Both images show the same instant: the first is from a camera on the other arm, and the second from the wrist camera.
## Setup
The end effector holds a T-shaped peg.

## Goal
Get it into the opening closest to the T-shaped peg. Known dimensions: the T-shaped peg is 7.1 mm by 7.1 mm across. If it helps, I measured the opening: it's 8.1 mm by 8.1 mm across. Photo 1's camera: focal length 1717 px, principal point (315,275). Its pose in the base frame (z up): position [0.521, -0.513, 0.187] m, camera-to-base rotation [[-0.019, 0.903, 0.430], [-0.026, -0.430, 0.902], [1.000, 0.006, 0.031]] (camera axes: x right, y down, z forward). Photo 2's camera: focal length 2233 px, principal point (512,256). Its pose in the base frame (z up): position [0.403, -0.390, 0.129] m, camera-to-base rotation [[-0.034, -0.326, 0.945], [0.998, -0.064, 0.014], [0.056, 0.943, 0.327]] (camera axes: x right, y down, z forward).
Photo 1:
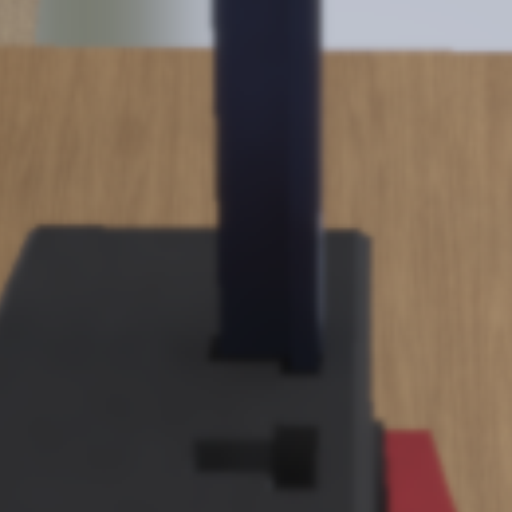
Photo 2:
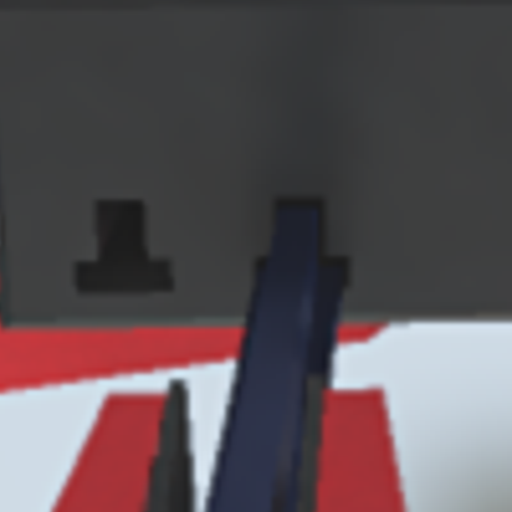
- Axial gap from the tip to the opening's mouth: 0.2 mm
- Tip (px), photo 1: (270,347)
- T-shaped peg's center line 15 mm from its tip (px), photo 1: (268,150)
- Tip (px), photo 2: (299,248)
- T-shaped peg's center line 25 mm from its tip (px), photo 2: (281,355)
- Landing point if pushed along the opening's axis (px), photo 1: (270,349)
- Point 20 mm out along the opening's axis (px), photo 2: (287,326)
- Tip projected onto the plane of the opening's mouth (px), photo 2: (299,248)
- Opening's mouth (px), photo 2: (300,244)
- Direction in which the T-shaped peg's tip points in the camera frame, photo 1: [0.00, 0.90, 0.43]
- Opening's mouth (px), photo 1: (266,348)
